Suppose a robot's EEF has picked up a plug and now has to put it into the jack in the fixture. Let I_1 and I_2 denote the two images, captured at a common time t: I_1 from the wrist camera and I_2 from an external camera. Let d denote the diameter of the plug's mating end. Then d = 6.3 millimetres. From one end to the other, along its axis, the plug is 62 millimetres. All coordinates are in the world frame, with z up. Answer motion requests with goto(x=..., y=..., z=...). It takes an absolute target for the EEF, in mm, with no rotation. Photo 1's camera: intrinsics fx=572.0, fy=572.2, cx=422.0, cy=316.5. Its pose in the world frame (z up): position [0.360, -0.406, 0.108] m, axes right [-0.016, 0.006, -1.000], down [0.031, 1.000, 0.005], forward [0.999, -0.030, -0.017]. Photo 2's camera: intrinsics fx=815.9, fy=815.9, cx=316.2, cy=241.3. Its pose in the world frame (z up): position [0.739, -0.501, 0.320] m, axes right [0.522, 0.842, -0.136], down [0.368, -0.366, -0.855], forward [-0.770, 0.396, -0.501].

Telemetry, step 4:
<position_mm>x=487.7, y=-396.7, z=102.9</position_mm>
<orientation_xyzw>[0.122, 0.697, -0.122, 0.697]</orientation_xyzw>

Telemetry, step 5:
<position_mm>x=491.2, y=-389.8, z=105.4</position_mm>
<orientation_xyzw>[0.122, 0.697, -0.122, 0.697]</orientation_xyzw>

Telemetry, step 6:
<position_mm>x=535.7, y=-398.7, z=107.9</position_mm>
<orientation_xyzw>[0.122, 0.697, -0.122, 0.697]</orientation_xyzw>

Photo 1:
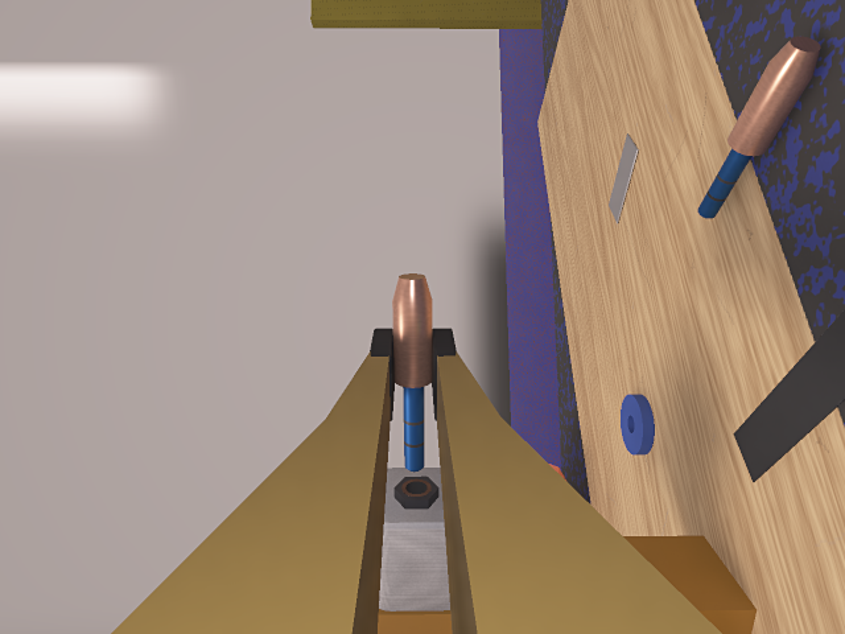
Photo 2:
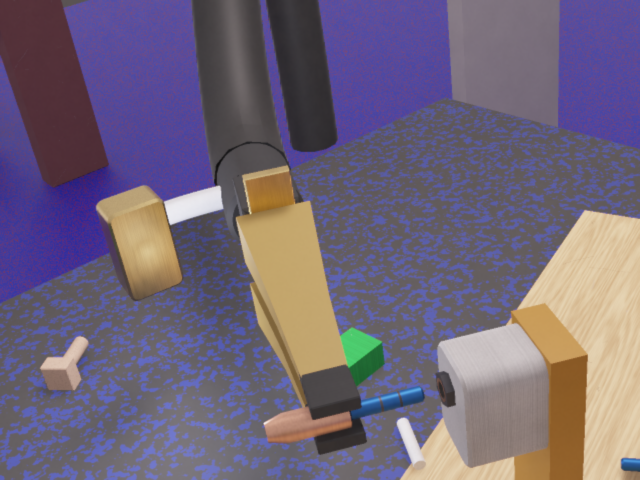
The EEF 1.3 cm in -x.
goto(x=522.7, y=-398.7, z=107.9)
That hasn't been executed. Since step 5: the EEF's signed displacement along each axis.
x=44.5, y=-8.9, z=2.5
